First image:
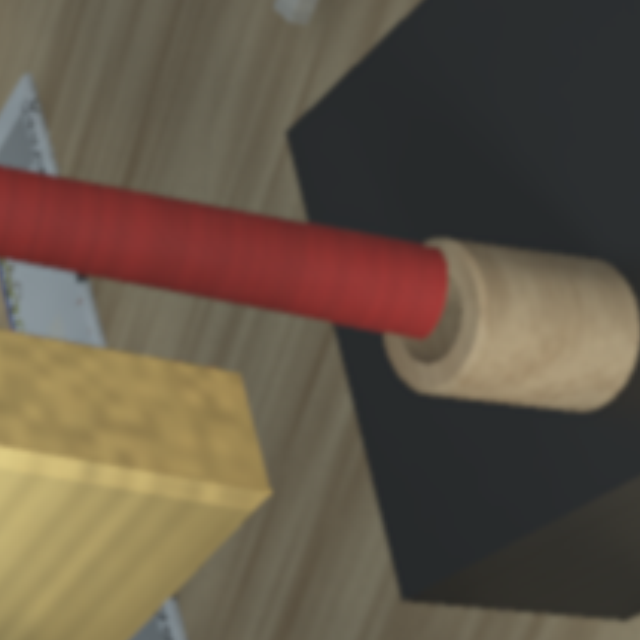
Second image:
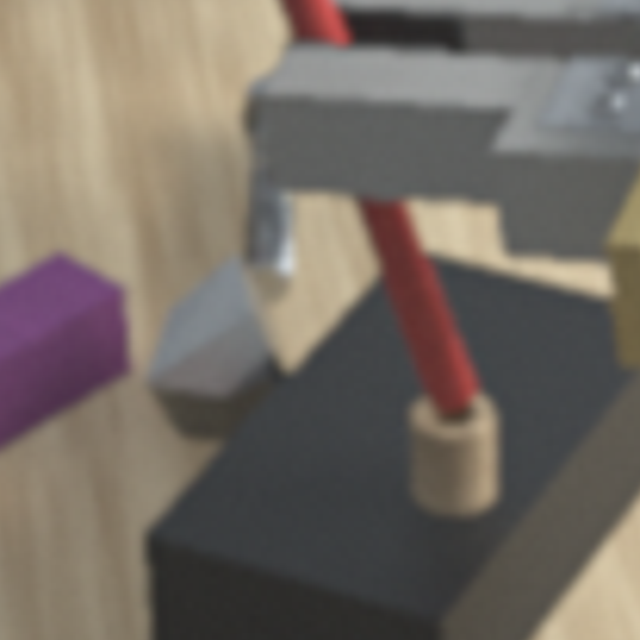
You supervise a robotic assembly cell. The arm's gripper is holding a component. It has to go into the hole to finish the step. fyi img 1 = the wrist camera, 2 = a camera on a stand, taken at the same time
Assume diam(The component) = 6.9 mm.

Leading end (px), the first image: (426, 293)
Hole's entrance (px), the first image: (429, 315)
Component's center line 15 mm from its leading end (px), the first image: (222, 254)
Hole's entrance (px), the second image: (451, 412)
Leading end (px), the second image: (453, 395)
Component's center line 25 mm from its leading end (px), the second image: (401, 258)
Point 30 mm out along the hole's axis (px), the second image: (444, 229)
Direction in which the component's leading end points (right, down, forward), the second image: [0.28, 0.85, 0.45]
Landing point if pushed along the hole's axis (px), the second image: (453, 404)
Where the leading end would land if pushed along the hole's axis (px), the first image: (443, 295)

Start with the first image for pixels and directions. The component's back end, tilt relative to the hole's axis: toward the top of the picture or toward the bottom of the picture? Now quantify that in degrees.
4° up

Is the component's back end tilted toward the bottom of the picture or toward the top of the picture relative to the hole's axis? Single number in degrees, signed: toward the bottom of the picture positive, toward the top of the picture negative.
-4

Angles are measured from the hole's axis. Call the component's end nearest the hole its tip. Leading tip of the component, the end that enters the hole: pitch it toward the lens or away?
Away

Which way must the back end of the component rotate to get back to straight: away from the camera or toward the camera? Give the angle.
Toward the camera, 15°

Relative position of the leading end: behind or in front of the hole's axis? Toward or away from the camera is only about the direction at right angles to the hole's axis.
In front

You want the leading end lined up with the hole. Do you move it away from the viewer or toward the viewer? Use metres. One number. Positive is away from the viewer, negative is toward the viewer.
0.0013

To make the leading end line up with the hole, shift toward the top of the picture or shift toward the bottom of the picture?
Down

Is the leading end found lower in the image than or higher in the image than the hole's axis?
Higher
